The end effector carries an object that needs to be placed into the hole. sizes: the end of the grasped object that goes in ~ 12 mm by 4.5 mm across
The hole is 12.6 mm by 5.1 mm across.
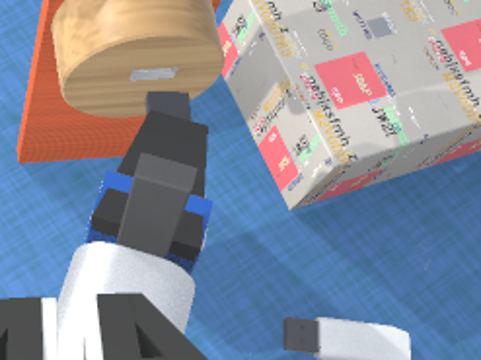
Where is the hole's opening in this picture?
[153, 74]
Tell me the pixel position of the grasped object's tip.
[166, 95]
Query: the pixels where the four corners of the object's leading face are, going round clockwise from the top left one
[147, 90], [189, 91], [185, 99], [144, 98]
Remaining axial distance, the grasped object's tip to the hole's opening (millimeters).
5 mm
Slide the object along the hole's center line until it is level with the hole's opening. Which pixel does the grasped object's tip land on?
[163, 78]
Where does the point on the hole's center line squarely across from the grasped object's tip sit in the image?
[156, 90]
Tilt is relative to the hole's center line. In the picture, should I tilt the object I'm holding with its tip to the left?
Yes
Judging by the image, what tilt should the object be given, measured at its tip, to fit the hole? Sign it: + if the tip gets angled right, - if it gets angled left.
-5.7°
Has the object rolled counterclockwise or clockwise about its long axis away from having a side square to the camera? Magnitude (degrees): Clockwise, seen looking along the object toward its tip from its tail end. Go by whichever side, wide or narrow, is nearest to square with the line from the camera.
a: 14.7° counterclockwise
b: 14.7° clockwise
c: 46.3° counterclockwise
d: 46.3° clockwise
b
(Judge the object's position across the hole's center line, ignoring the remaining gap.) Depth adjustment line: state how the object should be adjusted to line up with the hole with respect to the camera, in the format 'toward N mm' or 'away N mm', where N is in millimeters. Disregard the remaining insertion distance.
toward 4 mm
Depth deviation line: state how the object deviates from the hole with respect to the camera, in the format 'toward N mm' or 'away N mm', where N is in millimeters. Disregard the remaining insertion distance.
away 4 mm
